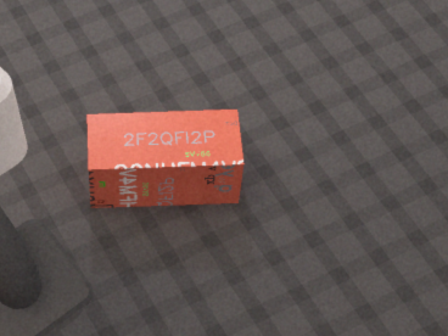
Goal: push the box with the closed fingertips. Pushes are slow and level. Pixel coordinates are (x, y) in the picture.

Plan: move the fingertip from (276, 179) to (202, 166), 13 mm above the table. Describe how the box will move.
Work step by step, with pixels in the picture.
In the picture, it goes mostly left.
The center of mass is at (163, 159).
The push's line passes through the center of mass.
Pushing left, through the center of mass, slides it with almost no turn.
Answer: It slides along with almost no turn.
